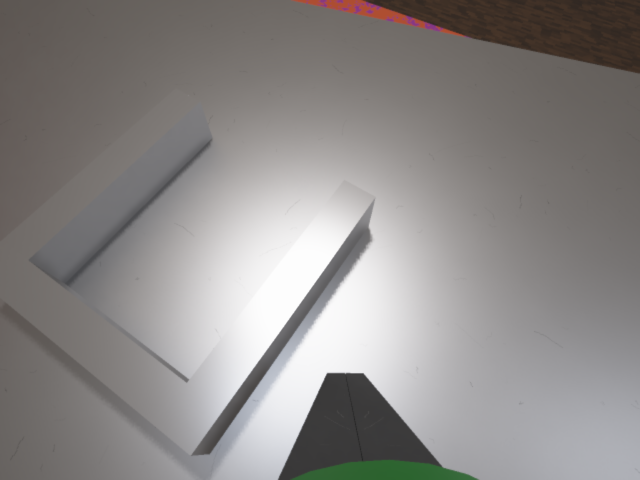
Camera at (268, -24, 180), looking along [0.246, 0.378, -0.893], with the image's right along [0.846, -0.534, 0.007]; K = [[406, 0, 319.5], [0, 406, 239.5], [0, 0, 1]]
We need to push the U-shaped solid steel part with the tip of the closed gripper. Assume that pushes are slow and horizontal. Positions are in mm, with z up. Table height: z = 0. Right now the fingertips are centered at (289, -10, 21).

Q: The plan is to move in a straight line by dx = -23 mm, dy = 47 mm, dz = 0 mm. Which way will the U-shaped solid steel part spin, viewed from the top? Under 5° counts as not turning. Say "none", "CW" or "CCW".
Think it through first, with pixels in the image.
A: The push goes from (344, 378) to (232, 305).
In the image, it goes mostly left.
The center of mass is at (169, 269). Projected to the push's height, it's at (163, 262).
The push's line passes through the center of mass.
Pushing left, through the center of mass, slides it with almost no turn.
Answer: none
